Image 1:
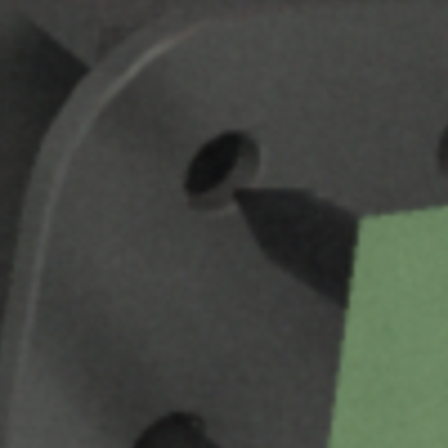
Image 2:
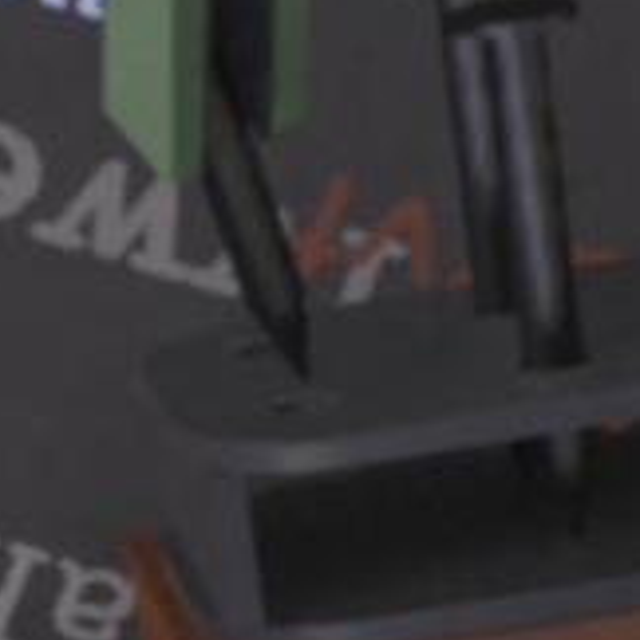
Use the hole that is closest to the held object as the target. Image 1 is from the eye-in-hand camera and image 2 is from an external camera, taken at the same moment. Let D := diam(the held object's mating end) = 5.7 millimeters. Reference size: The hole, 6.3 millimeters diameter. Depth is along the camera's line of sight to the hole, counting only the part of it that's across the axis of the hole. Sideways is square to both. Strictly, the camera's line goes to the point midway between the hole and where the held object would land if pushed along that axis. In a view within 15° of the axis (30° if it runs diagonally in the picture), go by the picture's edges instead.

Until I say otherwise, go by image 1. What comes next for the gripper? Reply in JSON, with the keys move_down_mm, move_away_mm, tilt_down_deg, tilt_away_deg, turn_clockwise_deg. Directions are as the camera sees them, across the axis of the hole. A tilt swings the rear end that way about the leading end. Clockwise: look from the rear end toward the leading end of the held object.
{"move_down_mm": -0.5, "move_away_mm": 0.2, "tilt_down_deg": 4, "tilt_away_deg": 14, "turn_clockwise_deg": 0}
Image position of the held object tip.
(237, 193)
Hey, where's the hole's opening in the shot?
(225, 174)
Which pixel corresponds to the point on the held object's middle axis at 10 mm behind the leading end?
(308, 236)
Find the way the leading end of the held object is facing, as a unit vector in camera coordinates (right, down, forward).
[-0.58, -0.25, 0.77]
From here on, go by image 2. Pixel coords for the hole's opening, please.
(304, 402)
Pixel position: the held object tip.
(305, 379)
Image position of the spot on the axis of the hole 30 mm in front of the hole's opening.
(260, 83)
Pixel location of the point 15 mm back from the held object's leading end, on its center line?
(253, 235)
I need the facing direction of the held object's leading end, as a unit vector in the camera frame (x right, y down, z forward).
[0.32, 0.88, 0.36]
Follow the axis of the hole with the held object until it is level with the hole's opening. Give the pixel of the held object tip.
(308, 403)
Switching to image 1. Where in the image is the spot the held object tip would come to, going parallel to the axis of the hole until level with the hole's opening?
(219, 178)
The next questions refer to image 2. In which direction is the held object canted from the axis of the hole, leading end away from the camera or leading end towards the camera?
Away
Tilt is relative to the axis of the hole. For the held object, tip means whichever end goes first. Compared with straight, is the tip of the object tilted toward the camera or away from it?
The tip is tilted 10.3° away from the camera.
